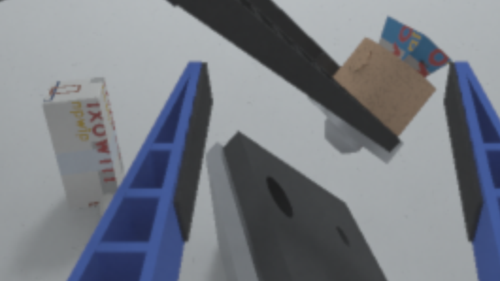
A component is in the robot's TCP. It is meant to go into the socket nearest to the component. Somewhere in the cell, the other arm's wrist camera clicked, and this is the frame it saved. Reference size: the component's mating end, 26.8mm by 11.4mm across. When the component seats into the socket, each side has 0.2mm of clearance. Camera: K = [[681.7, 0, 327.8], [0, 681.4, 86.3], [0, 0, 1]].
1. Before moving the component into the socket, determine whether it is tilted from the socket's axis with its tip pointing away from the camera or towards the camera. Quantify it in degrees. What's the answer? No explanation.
7° towards

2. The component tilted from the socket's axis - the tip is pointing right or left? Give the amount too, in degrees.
5° right

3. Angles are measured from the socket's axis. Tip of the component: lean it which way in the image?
Left

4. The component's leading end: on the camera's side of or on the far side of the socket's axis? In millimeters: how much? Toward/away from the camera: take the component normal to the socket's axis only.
Hard to tell from this view: somewhere between 6.0 mm to the camera's side and 5.0 mm to the far side. A closer look or another angle would help.

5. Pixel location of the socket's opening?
(279, 196)

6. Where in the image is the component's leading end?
(333, 145)

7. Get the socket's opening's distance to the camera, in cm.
27.2 cm

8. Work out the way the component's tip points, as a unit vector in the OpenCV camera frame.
[-0.62, 0.78, 0.02]

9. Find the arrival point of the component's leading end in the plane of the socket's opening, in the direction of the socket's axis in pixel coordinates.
(281, 200)

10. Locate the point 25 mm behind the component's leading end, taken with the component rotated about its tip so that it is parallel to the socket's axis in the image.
(378, 98)
